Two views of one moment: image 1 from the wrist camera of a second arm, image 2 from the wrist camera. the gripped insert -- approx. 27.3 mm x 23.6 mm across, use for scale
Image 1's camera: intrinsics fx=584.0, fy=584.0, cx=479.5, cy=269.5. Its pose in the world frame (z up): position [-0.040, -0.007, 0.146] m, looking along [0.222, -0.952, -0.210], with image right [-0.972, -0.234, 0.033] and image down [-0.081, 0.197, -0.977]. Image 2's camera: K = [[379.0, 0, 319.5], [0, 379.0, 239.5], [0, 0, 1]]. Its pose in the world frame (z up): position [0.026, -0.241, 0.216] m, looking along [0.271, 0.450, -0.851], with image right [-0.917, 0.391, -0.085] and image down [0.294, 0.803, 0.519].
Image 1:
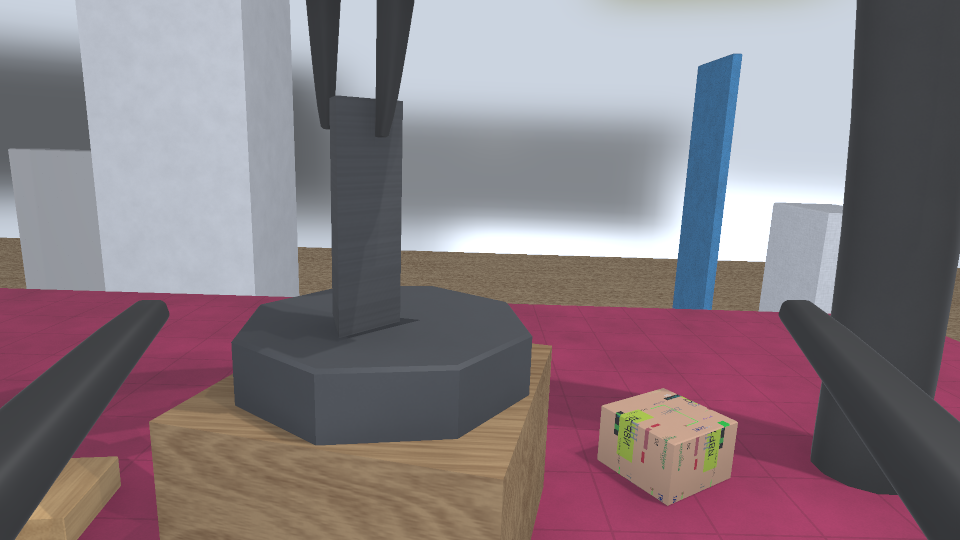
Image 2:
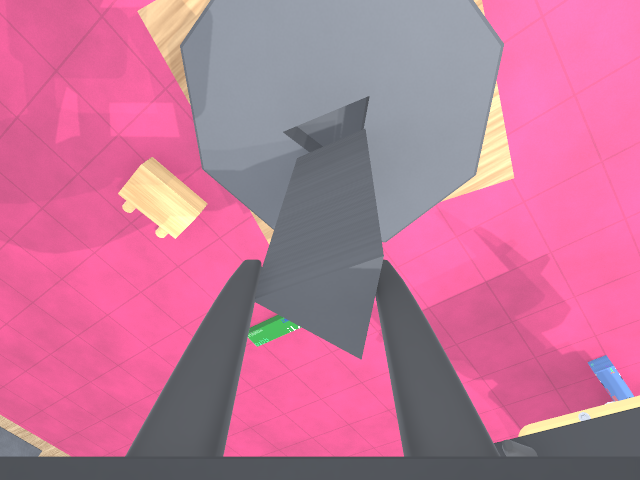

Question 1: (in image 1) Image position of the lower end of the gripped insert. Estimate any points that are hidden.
(357, 323)

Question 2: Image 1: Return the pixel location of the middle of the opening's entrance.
(370, 322)

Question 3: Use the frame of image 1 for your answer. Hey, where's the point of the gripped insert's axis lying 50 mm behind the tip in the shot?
(356, 187)

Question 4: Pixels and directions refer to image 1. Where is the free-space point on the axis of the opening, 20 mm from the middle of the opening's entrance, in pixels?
(370, 271)

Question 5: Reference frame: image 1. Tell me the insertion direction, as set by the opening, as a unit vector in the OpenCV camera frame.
[-0.03, 0.98, 0.21]

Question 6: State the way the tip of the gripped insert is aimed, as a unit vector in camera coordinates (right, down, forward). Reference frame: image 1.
[-0.04, 0.97, 0.23]

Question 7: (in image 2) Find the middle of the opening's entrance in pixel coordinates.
(334, 139)

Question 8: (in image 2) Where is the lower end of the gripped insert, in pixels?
(338, 162)

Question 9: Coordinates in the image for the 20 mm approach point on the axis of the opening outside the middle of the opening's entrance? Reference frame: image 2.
(331, 157)

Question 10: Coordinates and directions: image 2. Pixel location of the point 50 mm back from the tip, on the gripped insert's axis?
(335, 230)

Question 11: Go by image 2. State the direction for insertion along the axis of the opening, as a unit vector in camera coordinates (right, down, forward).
[0.08, -0.52, 0.85]

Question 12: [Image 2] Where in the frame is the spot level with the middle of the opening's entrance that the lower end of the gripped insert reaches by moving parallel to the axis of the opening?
(339, 160)

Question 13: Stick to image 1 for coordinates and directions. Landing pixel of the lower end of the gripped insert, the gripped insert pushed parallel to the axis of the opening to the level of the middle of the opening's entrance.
(357, 328)

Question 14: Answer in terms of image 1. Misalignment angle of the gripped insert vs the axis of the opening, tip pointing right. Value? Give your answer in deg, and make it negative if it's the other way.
-0.4

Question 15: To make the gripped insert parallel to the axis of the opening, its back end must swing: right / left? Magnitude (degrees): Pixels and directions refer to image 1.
Left, 0.4°

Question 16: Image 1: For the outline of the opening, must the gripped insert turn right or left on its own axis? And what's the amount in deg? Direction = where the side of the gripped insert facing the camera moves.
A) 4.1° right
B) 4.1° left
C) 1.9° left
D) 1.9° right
C

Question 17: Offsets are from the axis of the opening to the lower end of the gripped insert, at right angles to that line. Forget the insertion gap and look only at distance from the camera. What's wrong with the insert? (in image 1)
Too close to the camera.

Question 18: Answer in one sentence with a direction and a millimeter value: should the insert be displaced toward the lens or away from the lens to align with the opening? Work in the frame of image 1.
It should be displaced 7 mm away from the lens.

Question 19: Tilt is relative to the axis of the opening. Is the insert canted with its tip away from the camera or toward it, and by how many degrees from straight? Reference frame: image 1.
Tip away from the camera, 1.6°

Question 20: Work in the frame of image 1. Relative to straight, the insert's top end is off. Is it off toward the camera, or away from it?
toward

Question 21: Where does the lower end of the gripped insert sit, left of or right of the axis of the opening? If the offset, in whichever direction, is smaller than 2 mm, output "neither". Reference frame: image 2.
Right
